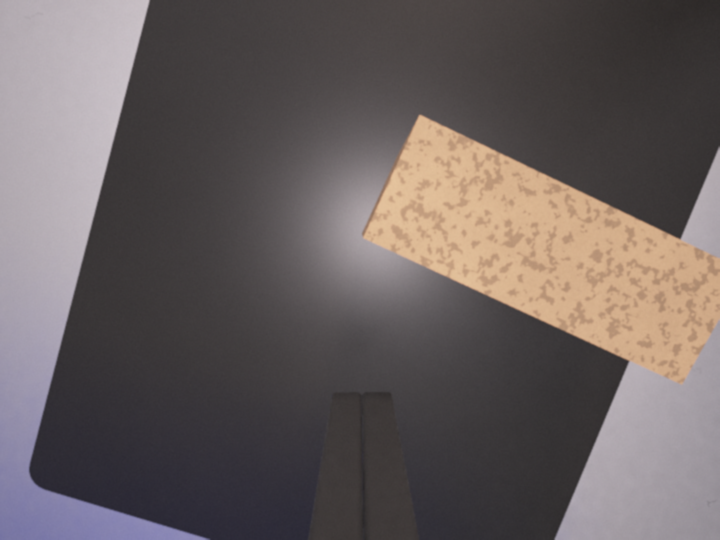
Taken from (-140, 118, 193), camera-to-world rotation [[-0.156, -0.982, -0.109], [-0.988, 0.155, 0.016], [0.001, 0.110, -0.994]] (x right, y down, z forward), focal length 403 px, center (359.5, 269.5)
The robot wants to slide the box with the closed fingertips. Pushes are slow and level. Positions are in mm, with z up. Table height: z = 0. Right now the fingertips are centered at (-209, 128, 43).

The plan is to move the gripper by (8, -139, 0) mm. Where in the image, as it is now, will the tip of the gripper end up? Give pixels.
(719, 332)

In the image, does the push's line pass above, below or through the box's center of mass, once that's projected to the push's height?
Below it

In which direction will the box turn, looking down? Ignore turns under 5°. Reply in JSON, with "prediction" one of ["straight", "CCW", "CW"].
{"prediction": "CCW"}
